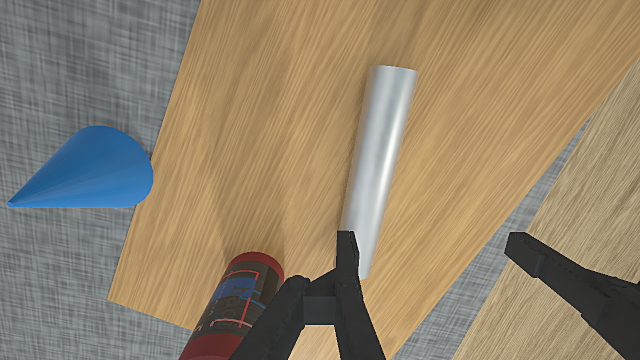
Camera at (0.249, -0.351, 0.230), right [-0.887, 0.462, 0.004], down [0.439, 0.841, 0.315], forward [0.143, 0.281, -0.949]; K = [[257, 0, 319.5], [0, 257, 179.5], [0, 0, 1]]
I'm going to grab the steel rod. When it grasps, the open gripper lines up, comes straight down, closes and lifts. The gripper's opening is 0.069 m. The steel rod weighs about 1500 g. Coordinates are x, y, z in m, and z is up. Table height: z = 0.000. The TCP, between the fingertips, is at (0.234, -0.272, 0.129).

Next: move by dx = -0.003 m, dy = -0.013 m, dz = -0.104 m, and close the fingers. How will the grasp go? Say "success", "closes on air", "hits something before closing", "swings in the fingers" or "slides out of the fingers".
slides out of the fingers
